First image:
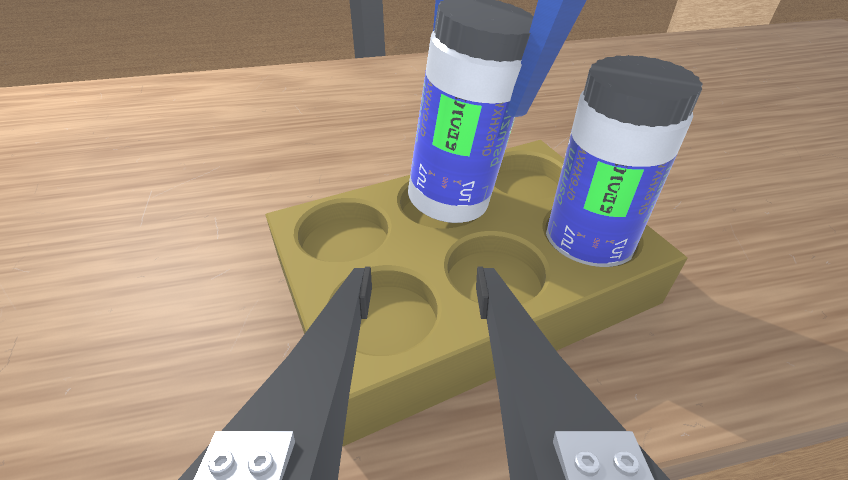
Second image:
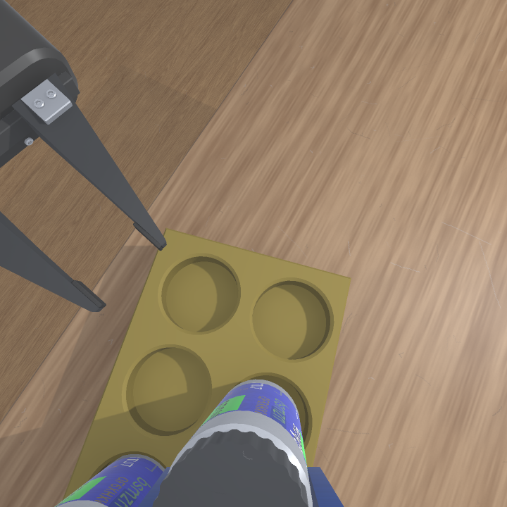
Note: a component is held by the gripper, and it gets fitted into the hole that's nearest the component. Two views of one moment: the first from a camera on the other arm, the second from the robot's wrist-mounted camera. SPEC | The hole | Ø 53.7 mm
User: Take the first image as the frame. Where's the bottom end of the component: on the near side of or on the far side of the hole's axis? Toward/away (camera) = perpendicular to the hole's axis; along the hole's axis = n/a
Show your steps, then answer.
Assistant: Leading end at (447, 197), hole at (441, 198)
Gap along the axis ≈ 3.7 mm
Pushed straight in, it lands at (447, 202)
Its miss has a component of 3.5 px to the near side
Scale that way ≈ 0.97 px/mm
Offset = 3.5 / 0.97 = 3.6 mm
So: Near side
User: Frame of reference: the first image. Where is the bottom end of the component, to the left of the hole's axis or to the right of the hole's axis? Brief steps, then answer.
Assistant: Leading end at (447, 197), hole at (441, 198)
Gap along the axis ≈ 3.7 mm
Pushed straight in, it lands at (447, 202)
Its miss has a component of 6.0 px right
Scale that way ≈ 1.57 px/mm
Offset = 6.0 / 1.57 = 3.8 mm
So: Right
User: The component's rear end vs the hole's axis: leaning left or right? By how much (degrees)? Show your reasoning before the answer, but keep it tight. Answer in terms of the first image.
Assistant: Leading end at (447, 197)
50 mm back along its center line: (463, 127)
If it were straight, that would be at (451, 126)
The difference has a component of 12.4 px right
At about 1.8 px/mm, that's 12.4 / 1.8 = 6.9 mm
Its rear end leans asin(6.9 / 50) = 8° that way, so its leading end points left
So: 8° right
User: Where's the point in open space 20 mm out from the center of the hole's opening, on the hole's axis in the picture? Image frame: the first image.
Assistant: (442, 172)
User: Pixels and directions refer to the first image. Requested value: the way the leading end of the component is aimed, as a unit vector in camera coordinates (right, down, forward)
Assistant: [-0.14, 0.72, 0.68]
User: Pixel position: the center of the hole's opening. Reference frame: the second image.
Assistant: (266, 420)
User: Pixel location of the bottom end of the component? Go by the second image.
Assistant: (258, 422)
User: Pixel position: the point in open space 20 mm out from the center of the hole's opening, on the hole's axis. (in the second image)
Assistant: (268, 426)
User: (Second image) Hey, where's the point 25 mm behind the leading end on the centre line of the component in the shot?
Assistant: (254, 435)
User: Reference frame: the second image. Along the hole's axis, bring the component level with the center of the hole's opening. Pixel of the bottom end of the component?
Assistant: (258, 420)
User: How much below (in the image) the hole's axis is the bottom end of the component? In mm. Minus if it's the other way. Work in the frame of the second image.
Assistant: 0.2
